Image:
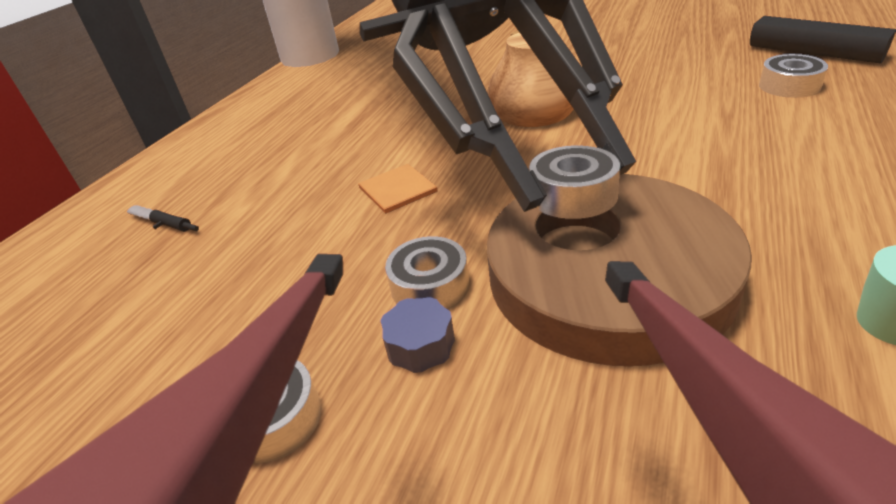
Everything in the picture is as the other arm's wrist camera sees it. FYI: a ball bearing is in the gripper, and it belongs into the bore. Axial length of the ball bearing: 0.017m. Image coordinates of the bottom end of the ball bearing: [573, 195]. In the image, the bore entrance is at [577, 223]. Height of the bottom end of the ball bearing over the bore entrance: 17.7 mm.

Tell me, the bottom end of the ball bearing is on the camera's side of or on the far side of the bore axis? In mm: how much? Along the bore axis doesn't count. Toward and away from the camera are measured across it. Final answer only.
Camera's side, 1 mm

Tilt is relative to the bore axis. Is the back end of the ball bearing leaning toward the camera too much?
No

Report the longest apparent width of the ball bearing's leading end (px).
87 px

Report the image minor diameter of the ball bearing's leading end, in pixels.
43 px

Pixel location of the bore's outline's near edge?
[576, 249]

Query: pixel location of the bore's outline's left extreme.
[535, 222]

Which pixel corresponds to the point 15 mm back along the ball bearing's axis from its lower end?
[573, 168]

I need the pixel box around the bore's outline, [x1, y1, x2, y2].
[535, 200, 620, 249]

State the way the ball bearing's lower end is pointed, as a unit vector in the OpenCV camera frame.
[0.12, 0.81, 0.57]

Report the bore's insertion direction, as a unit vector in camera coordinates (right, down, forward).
[0.11, 0.78, 0.62]

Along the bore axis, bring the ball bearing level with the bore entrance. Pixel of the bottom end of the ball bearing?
[572, 224]

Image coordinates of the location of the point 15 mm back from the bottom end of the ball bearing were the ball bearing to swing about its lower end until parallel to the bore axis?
[574, 169]

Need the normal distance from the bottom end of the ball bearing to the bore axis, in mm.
3 mm
